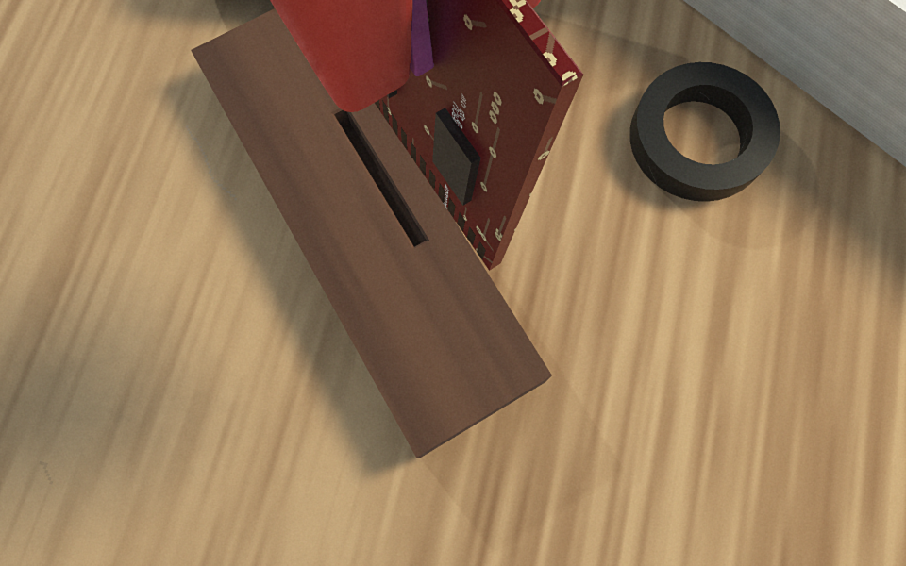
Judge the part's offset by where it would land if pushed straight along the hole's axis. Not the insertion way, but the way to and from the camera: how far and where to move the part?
18 mm farther from the camera

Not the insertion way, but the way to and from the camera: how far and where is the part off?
18 mm too close to the camera

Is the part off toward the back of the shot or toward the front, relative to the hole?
Toward the front

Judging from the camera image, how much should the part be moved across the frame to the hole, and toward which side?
7 mm toward the left

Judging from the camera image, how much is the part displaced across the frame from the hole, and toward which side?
7 mm toward the right

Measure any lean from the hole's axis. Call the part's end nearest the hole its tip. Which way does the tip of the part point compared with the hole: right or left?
Left

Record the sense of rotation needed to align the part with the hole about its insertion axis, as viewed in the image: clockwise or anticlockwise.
clockwise

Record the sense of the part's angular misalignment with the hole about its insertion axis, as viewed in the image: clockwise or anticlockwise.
anticlockwise
